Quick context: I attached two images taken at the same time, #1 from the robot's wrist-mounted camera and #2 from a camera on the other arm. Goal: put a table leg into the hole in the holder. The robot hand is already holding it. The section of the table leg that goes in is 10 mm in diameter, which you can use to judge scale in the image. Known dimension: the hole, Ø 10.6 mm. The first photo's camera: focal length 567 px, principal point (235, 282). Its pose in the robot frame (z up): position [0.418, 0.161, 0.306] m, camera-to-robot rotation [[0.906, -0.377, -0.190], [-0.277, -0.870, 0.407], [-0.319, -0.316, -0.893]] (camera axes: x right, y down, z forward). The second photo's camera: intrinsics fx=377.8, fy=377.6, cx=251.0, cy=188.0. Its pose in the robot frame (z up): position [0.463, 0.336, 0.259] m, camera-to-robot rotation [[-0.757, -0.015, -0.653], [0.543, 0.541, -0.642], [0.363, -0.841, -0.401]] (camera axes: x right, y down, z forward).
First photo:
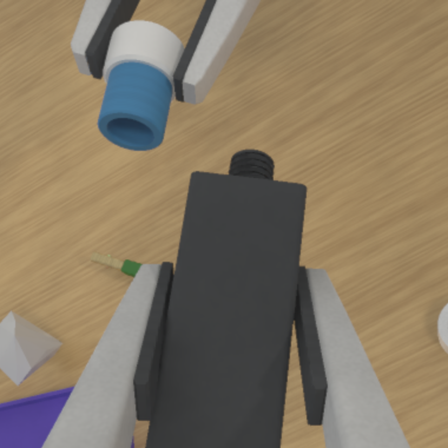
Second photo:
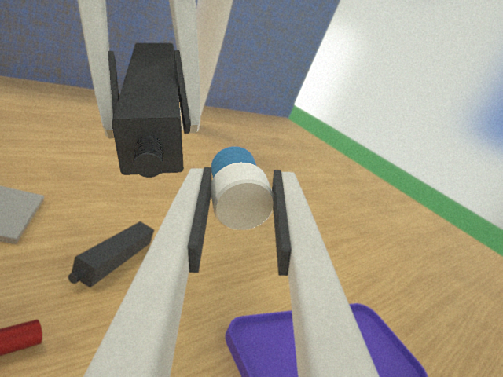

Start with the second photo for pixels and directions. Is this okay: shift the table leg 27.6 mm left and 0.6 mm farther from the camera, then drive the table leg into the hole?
No. That move goes the wrong way. Tilt the table leg's back end 4° farther from the camera, pivoting on its tip. Move the table leg 27.6 mm right and 0.6 mm farther from the camera. Then slide it straight in.
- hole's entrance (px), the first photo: (130, 132)
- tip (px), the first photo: (252, 162)
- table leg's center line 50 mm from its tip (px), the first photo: (222, 385)
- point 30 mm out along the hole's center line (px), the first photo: (102, 256)
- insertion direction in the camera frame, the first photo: [0.12, -0.93, 0.35]
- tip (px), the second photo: (148, 166)
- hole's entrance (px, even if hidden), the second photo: (233, 165)
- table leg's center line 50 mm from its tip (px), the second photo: (153, 102)
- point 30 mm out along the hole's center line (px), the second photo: (222, 128)
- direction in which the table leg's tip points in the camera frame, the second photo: [0.17, 0.60, -0.78]
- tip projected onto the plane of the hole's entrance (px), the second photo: (147, 171)
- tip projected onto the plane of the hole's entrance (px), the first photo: (254, 148)
